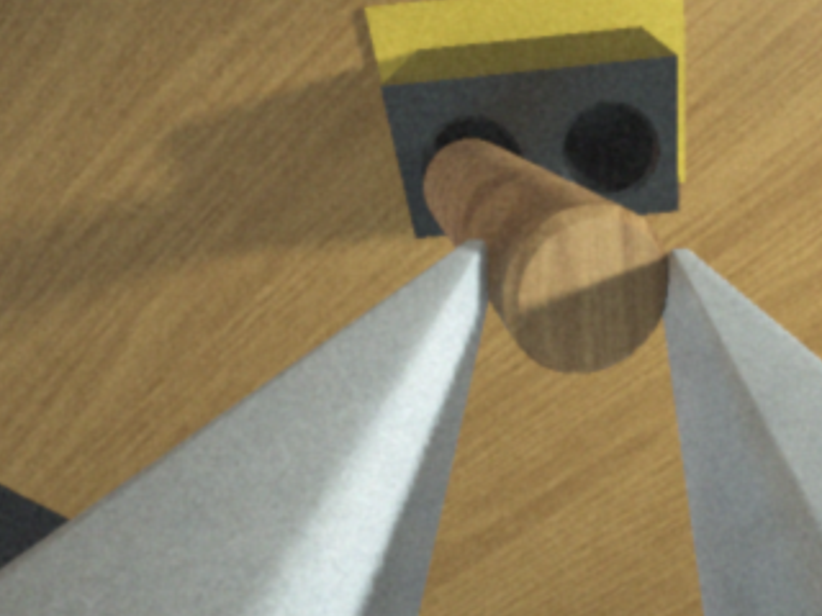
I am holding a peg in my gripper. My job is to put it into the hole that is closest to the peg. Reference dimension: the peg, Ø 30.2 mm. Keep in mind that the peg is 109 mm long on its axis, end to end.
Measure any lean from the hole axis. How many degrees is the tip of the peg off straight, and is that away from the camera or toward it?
15°, away from the camera
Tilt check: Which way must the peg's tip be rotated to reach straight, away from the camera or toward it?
The tip must be rotated 15° toward the camera.
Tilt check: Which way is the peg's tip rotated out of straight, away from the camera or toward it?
The tip is rotated 15° away from the camera.
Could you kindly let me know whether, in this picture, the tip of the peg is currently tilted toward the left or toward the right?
The tip is tilted toward the left.
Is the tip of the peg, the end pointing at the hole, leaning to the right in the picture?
No
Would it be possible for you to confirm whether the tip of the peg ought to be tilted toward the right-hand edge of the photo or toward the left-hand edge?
It ought to be tilted toward the right-hand edge.
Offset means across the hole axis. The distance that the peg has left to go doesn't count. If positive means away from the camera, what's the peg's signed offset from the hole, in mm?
+2.1 mm
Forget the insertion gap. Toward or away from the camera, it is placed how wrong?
Too far away from the camera
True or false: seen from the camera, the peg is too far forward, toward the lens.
False
